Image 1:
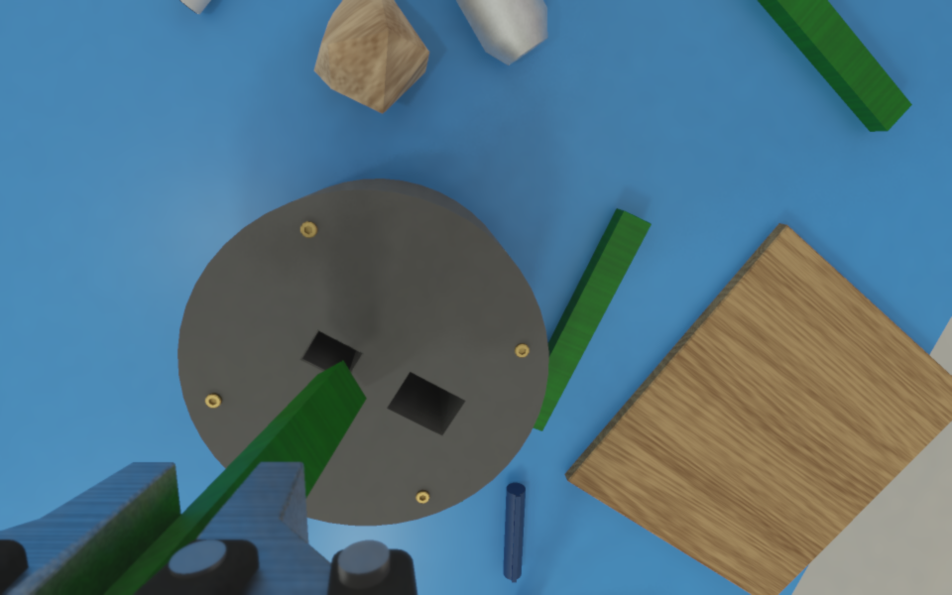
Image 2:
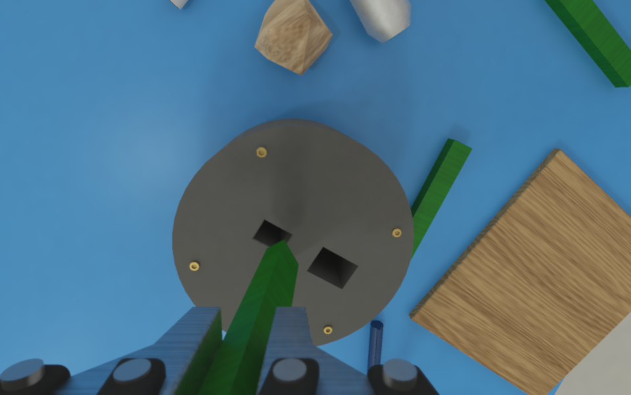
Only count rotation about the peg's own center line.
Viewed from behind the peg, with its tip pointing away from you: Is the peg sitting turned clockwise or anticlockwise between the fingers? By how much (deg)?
Anticlockwise, 29 deg
